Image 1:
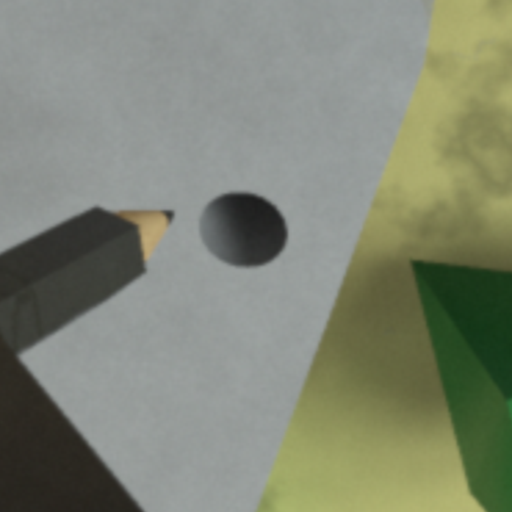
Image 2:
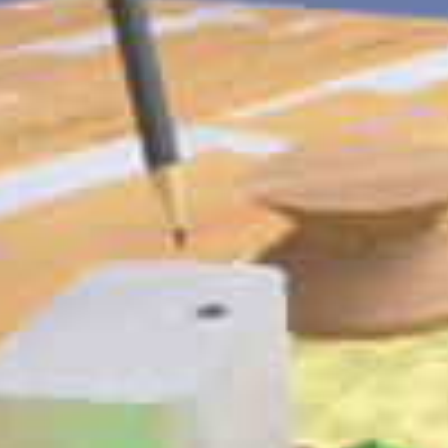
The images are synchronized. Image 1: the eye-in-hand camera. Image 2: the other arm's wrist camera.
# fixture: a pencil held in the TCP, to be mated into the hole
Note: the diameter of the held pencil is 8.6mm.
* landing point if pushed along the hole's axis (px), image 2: [188, 301]
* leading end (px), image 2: [183, 249]
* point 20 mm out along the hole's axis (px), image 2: [201, 224]

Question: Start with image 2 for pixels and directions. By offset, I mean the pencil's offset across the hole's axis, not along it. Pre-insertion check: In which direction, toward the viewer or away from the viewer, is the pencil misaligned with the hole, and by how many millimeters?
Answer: Away from the viewer, 8.4 mm

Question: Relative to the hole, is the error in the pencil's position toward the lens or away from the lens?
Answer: Away from the lens
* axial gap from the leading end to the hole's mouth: 12.2 mm
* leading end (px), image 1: [170, 213]

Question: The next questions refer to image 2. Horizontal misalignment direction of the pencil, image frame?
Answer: left
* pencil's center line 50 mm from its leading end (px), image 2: [129, 18]
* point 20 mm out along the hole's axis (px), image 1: [212, 329]
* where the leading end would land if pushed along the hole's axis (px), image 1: [191, 159]

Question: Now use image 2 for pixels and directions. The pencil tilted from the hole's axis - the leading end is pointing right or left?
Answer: right

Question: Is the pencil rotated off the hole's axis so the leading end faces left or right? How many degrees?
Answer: right, 8°
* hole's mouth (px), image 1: [242, 230]
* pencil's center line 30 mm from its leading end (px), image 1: [53, 279]

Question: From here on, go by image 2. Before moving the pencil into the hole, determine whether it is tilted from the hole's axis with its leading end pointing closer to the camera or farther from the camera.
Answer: closer

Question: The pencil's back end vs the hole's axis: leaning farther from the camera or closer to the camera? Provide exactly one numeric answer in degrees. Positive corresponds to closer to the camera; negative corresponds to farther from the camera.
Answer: -17
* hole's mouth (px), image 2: [209, 312]
